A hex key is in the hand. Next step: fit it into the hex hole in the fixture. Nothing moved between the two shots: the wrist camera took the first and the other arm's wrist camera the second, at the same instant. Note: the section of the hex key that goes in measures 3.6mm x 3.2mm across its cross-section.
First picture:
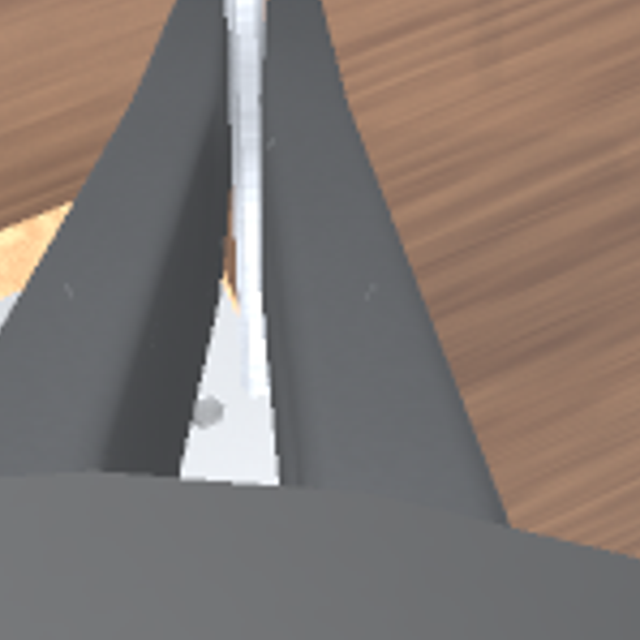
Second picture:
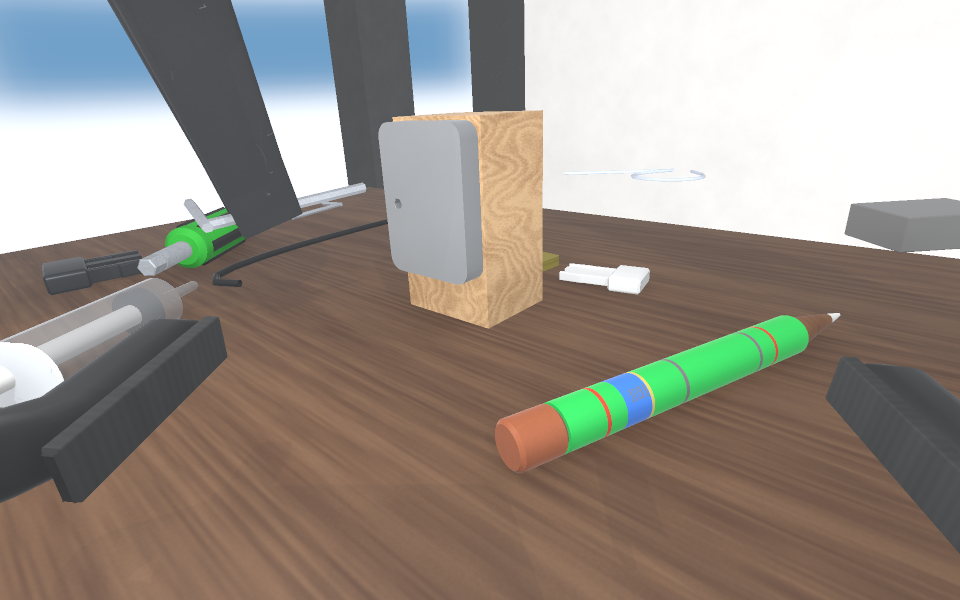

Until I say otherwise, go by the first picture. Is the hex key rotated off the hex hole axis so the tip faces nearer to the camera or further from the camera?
nearer
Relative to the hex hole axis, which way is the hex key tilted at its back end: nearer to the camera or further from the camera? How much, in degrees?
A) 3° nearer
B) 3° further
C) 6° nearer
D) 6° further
D
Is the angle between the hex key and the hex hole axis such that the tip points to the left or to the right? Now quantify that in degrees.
left, 11°
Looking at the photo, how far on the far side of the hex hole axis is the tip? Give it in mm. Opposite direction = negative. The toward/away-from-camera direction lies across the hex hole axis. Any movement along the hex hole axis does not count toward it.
-7.3
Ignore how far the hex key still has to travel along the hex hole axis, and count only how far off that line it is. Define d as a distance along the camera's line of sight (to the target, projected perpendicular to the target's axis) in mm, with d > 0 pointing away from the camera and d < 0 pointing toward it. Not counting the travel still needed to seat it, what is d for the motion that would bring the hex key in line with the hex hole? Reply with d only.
7.3
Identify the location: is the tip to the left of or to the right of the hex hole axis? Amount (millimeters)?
right, 6.2 mm
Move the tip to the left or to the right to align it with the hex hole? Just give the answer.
left
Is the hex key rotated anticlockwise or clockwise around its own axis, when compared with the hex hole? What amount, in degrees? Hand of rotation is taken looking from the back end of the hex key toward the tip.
Unclear from this view: probably between 19° clockwise and 12° anticlockwise. I'd look again from closer, or from another side.
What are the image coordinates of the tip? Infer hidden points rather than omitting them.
[258, 386]
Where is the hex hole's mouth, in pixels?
[206, 411]
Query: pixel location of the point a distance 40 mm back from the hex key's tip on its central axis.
[247, 81]
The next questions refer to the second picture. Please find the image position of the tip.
[364, 187]
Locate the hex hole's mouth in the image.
[397, 204]
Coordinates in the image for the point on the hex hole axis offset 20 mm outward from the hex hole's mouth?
[356, 213]
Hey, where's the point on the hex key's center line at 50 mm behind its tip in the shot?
[227, 220]
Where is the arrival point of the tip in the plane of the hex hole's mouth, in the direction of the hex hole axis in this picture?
[386, 183]
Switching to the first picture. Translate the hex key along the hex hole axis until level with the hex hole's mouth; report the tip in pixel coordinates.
[275, 444]
